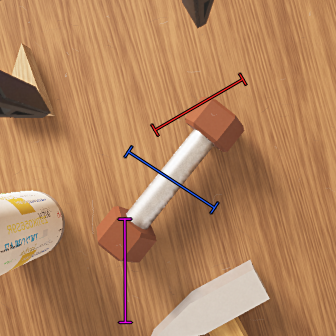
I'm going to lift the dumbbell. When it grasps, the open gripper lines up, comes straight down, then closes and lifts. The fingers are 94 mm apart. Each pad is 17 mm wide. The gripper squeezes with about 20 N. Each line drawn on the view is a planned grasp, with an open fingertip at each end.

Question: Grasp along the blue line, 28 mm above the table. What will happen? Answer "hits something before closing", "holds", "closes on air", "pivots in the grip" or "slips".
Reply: slips
